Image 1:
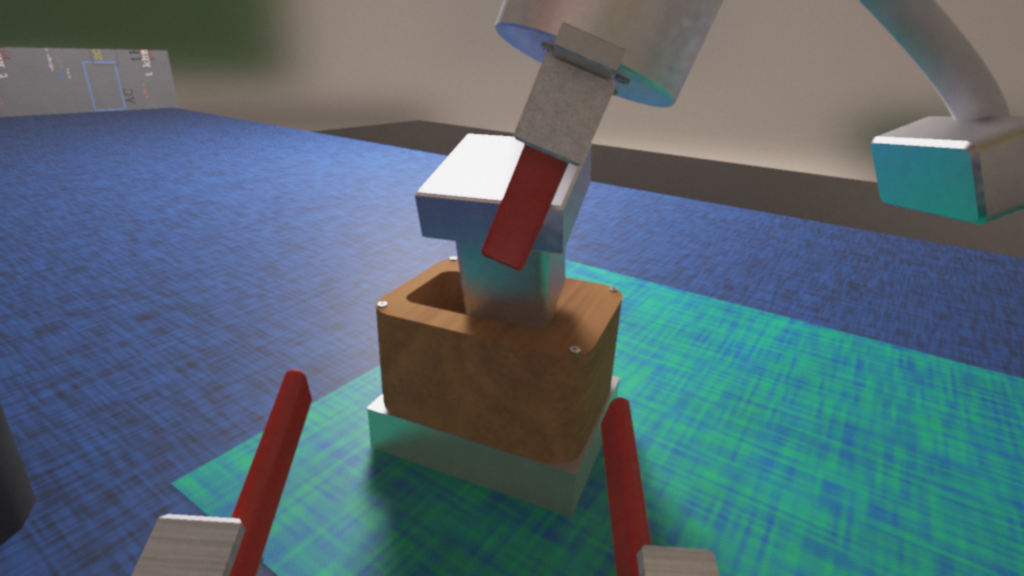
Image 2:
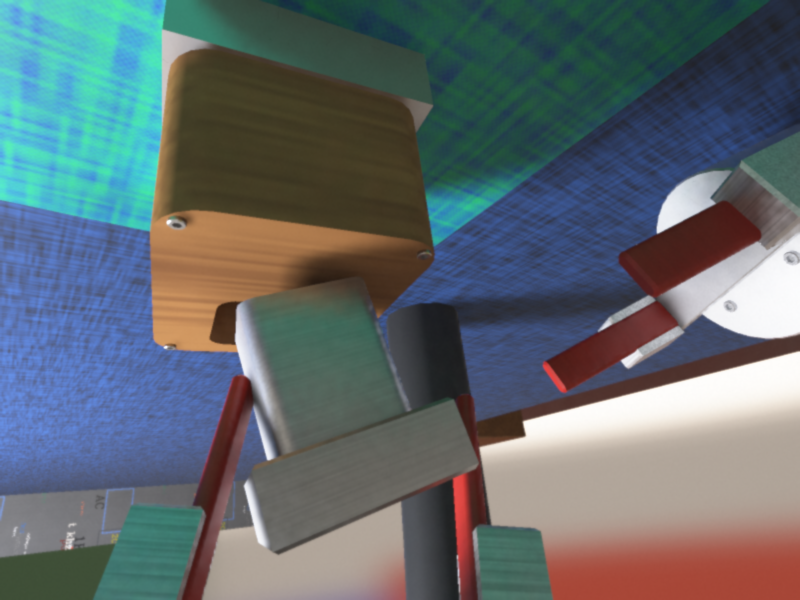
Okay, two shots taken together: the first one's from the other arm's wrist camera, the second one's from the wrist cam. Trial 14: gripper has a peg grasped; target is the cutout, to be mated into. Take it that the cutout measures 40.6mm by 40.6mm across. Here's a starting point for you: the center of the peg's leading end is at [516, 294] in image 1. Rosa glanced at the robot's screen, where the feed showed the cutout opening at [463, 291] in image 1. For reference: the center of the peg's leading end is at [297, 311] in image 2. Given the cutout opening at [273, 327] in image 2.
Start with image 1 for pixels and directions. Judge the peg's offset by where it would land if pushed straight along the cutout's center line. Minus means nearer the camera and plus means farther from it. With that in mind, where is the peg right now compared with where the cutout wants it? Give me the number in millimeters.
-12.9 mm
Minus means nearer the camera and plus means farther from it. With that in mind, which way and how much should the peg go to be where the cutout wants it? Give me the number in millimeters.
+12.9 mm
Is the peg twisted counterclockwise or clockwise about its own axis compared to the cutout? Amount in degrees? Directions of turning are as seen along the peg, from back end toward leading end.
counterclockwise, 6 degrees
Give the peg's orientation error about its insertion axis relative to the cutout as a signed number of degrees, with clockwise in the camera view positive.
-6°
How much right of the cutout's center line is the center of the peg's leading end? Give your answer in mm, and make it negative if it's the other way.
23.3
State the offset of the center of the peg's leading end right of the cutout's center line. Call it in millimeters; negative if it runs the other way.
23.3
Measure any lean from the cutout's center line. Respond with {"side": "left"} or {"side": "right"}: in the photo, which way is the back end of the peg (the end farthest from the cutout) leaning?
{"side": "left"}
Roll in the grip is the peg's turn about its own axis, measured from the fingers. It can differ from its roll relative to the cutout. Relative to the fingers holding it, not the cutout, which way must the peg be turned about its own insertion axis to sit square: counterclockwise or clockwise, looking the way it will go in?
Counterclockwise
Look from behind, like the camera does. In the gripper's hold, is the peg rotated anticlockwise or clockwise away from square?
It's rotated clockwise by 13 degrees.
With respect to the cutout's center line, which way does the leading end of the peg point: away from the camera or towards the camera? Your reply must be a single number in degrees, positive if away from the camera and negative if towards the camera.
14
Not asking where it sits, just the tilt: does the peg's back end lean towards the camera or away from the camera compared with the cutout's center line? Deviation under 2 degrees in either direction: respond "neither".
towards
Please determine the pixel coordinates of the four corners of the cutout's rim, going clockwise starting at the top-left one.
[399, 299], [446, 269], [522, 284], [484, 319]
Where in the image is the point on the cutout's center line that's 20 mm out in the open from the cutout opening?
[463, 249]
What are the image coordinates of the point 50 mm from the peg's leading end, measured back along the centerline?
[510, 189]
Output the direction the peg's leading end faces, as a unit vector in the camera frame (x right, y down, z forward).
[0.05, 0.79, 0.62]
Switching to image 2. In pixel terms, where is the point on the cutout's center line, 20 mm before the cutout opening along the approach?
[274, 382]
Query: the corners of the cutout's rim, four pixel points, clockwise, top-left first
[218, 299], [346, 308], [314, 347], [207, 343]
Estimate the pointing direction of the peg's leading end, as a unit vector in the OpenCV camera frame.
[-0.35, -0.89, 0.29]
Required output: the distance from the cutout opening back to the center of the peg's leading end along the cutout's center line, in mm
5.1 mm
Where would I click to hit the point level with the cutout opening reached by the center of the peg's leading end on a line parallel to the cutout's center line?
[297, 296]
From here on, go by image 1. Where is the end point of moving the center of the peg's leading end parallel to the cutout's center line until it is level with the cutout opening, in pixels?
[516, 304]
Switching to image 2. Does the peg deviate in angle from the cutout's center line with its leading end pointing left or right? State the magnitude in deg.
left, 15 degrees
